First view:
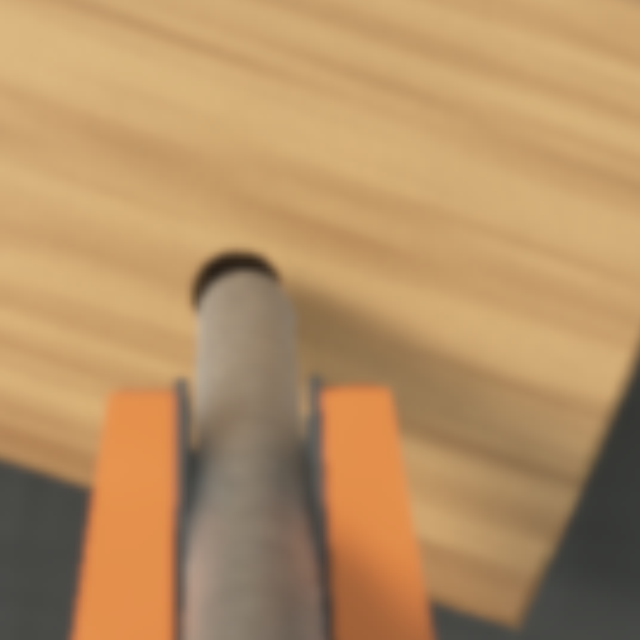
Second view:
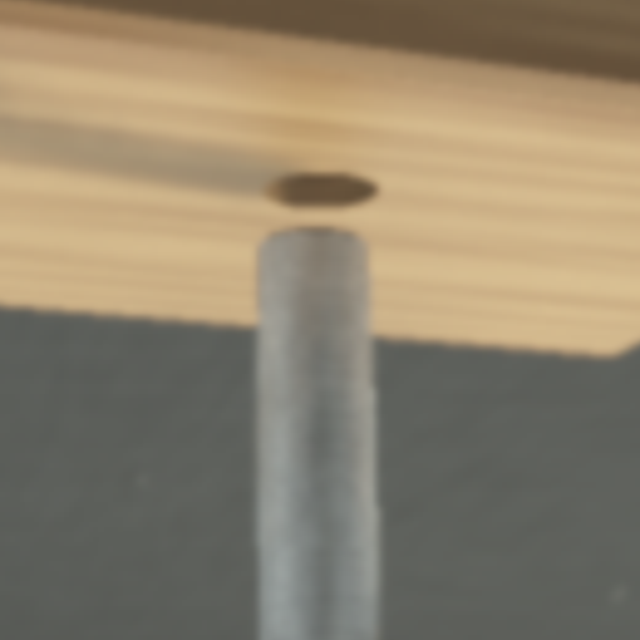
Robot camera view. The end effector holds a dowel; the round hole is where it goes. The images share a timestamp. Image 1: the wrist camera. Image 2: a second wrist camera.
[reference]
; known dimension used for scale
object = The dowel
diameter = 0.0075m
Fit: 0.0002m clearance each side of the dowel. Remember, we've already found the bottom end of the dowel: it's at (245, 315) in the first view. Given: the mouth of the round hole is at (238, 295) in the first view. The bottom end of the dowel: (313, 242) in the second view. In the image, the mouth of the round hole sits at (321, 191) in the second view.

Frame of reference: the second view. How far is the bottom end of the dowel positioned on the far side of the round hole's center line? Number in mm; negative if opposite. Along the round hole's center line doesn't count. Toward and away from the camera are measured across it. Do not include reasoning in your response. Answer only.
-0.5
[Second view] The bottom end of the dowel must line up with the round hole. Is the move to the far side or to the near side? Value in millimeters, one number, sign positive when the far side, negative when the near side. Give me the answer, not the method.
0.5
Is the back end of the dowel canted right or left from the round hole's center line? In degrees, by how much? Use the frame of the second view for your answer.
0 degrees
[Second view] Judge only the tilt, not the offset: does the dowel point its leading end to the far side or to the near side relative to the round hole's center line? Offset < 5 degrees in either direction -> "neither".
neither
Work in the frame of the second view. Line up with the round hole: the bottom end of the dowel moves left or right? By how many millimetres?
0.6 mm right
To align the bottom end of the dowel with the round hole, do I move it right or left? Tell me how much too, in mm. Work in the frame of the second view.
0.6 mm right
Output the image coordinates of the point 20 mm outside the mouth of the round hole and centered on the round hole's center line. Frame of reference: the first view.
(239, 381)
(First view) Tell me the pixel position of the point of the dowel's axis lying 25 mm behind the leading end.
(248, 432)
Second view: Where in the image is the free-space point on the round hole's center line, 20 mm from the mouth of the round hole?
(325, 487)
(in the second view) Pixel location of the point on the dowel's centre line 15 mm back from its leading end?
(316, 465)
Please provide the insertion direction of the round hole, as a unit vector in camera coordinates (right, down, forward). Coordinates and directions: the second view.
[-0.01, -0.98, 0.17]
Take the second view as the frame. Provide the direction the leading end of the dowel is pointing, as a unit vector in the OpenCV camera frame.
[-0.01, -0.98, 0.17]
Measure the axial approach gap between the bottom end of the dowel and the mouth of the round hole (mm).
3.7
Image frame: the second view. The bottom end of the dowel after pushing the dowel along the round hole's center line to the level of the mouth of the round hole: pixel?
(312, 189)
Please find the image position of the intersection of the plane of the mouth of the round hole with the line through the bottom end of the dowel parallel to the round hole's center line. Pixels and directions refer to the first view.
(245, 301)
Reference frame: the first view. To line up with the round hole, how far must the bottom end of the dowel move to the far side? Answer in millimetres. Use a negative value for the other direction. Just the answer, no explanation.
-0.5
